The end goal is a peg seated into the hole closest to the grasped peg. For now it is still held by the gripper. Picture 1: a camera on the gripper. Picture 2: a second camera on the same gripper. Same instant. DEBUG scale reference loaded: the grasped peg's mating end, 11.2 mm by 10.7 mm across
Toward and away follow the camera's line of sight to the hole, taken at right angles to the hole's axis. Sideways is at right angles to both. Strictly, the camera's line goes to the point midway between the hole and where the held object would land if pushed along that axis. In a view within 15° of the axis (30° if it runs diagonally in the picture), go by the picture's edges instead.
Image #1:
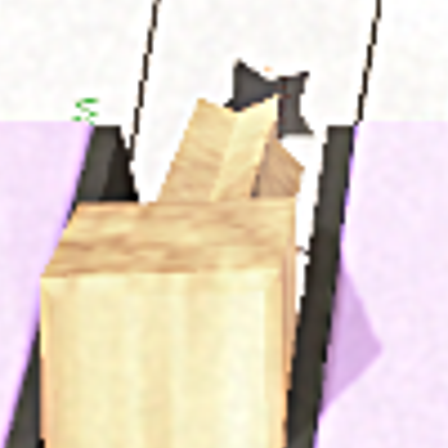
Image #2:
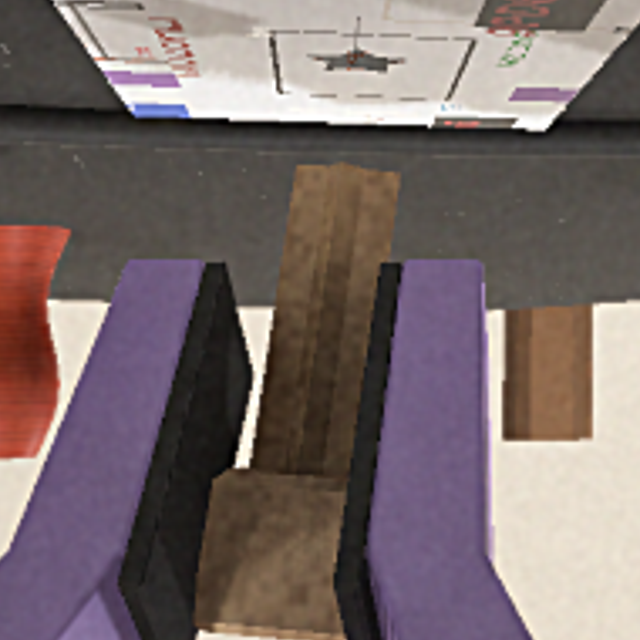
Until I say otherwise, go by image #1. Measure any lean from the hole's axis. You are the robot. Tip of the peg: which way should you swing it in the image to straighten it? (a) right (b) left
a
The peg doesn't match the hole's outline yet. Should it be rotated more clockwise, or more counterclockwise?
It should be rotated more clockwise.
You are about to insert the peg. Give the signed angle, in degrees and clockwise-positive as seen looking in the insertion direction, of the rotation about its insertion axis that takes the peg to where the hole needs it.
+10°
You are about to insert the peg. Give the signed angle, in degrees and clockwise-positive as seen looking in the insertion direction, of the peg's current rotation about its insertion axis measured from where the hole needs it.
-10°
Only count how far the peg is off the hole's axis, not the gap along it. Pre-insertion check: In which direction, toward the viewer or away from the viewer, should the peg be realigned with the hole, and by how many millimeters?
Away from the viewer, 0.7 mm
